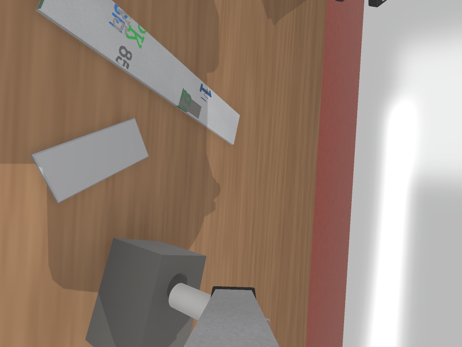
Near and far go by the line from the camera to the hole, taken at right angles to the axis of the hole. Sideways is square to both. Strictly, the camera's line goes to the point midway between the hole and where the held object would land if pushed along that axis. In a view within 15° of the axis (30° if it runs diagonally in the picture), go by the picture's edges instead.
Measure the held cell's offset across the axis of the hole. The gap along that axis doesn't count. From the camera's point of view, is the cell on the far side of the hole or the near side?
The near side
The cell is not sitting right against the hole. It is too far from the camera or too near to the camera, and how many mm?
Too near to the camera, by 4.3 mm.
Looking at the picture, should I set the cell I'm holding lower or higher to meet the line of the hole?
higher
